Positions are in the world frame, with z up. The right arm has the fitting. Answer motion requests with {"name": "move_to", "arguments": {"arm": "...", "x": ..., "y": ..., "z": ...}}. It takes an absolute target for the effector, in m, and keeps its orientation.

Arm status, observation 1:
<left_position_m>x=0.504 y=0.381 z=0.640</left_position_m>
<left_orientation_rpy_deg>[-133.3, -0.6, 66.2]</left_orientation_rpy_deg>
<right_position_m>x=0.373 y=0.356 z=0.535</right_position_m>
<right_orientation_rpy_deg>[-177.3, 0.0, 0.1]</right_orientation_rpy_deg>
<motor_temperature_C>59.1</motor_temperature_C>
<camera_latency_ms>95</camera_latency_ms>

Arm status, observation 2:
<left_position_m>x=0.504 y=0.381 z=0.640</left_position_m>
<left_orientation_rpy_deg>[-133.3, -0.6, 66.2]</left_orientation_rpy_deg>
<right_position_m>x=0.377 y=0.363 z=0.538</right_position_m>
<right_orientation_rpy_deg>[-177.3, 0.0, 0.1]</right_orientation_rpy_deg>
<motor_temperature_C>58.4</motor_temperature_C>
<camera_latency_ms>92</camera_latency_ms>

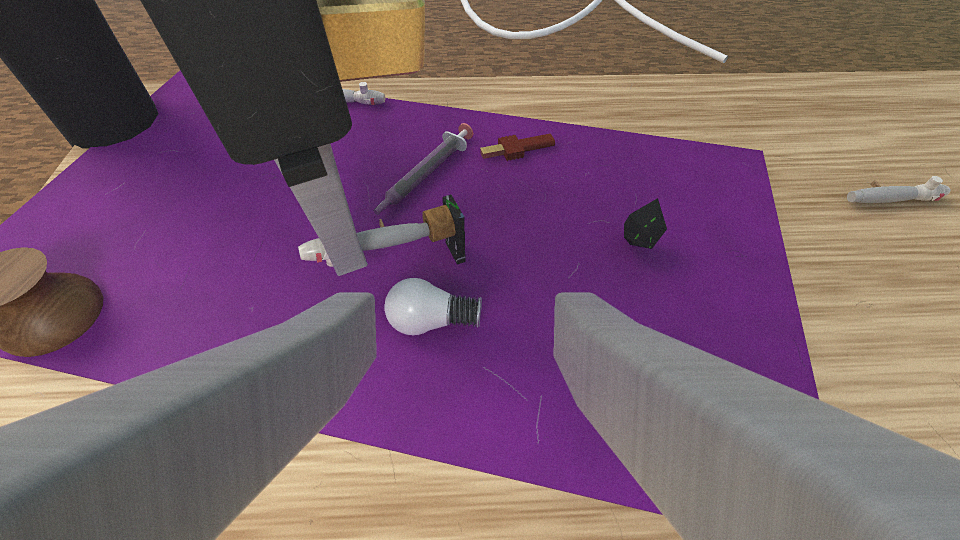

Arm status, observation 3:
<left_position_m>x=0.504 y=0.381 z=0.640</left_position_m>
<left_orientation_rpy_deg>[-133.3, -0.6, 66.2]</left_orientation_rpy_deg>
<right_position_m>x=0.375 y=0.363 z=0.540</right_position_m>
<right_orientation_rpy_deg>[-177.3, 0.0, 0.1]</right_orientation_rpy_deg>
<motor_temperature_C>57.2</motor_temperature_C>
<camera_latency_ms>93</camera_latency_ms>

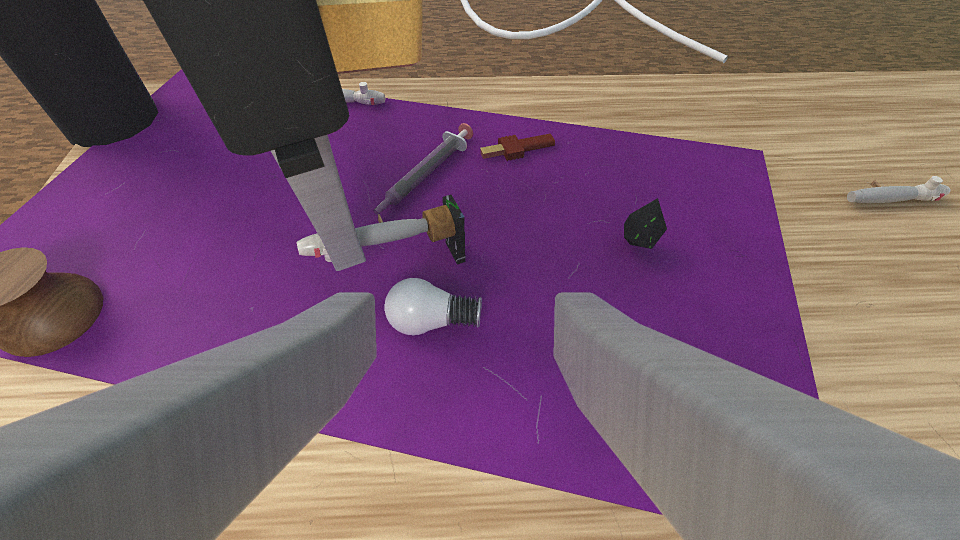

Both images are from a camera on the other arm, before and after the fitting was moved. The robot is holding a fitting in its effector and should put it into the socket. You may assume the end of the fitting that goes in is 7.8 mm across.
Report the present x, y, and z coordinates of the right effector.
x=0.375 y=0.363 z=0.540
